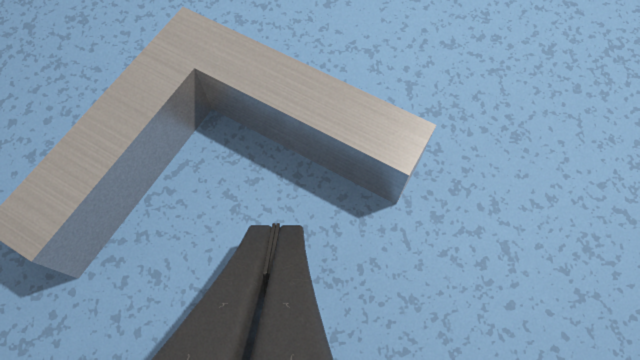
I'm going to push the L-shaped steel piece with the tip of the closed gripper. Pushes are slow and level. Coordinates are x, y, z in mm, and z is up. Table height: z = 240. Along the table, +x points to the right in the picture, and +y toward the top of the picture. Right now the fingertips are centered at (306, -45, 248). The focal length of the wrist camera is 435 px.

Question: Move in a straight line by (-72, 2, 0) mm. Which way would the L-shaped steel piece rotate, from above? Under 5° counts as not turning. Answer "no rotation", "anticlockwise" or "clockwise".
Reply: clockwise
